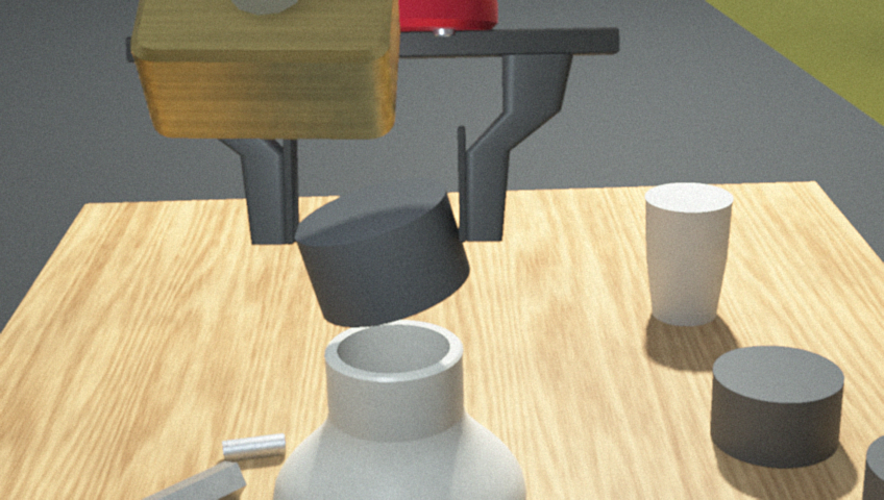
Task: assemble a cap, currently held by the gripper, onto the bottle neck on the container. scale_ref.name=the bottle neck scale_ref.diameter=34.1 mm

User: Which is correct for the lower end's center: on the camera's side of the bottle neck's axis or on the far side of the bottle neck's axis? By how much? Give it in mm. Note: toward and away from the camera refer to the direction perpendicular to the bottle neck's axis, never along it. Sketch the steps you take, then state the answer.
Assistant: Lower end at (396, 290), bottle neck at (393, 347)
Gap along the axis ≈ 14.4 mm
Pushed straight on, it lands at (398, 343)
Its miss has a component of 3.9 px away from the camera
Scale that way ≈ 1.74 px/mm
Offset = 3.9 / 1.74 = 2.2 mm
Answer: far side, 2.2 mm

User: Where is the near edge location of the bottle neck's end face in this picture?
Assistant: (394, 377)

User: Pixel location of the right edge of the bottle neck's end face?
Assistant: (460, 344)

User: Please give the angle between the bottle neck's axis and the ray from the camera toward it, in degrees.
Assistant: 65°
